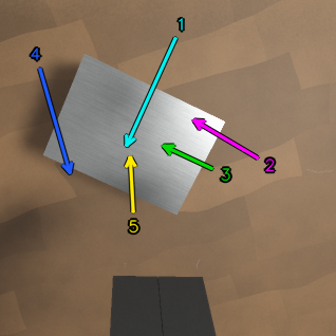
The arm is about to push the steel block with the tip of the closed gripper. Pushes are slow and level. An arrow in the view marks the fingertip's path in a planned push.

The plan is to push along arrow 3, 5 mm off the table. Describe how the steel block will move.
It slides along with almost no turn.
